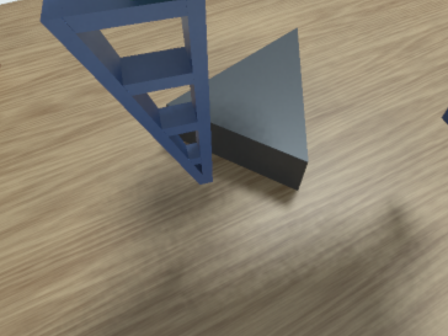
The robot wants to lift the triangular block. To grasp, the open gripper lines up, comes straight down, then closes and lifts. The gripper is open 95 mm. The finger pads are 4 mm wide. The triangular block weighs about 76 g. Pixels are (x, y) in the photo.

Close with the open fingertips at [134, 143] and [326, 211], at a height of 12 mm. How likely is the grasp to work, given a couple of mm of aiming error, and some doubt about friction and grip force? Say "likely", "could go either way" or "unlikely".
unlikely
